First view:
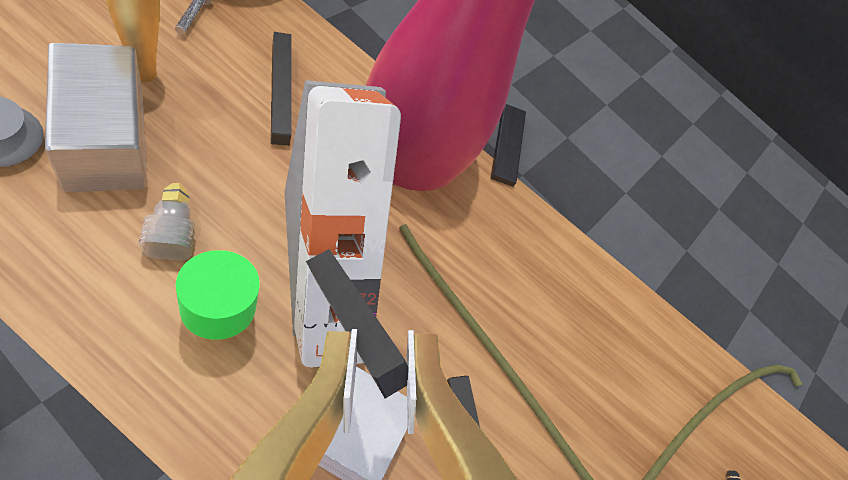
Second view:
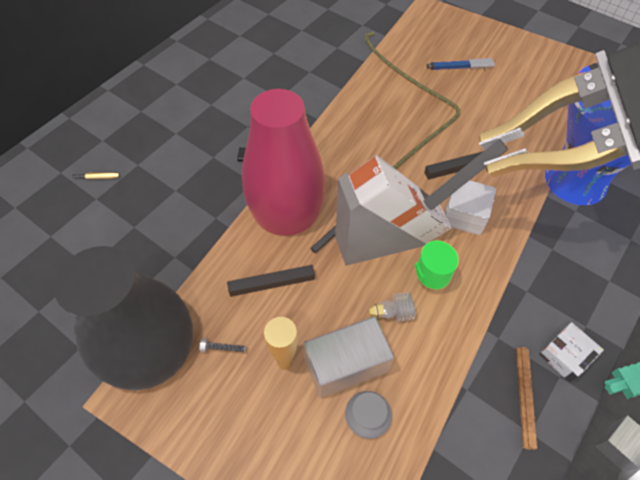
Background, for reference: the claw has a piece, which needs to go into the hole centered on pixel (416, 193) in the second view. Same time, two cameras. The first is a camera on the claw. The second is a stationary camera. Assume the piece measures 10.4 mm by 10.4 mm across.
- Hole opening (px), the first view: (351, 246)
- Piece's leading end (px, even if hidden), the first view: (322, 264)
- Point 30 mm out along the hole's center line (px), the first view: (367, 281)
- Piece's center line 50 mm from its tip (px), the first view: (365, 332)
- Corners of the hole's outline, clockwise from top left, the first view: (338, 234), (365, 234), (362, 258), (336, 258)
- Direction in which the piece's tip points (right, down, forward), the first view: [-0.43, -0.42, 0.80]
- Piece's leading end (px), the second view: (427, 205)
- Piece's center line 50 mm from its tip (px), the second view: (477, 165)
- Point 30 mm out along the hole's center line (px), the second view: (447, 173)
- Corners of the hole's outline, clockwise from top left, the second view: (411, 186), (416, 190), (421, 200), (415, 196)
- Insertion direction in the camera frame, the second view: [-0.75, 0.51, 0.41]
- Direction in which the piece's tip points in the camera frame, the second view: [-0.72, 0.61, 0.34]
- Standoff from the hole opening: 2 mm
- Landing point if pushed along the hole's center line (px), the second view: (425, 207)
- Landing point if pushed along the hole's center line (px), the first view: (321, 261)
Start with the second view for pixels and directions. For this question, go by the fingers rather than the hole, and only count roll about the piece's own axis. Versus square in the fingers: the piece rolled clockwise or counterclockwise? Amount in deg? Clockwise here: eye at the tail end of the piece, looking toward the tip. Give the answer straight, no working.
Counterclockwise, 22°
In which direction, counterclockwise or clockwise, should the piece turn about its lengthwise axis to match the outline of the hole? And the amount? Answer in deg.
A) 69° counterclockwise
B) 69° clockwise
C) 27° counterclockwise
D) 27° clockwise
D
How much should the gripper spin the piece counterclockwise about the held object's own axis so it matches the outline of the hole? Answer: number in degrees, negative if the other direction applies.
-27
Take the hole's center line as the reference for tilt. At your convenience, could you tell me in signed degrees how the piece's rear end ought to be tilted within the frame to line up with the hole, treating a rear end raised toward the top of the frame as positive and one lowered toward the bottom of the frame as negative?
-6°
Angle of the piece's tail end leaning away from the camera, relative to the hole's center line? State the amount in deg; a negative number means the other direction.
4
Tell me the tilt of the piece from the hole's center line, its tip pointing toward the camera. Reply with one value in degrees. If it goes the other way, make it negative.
4
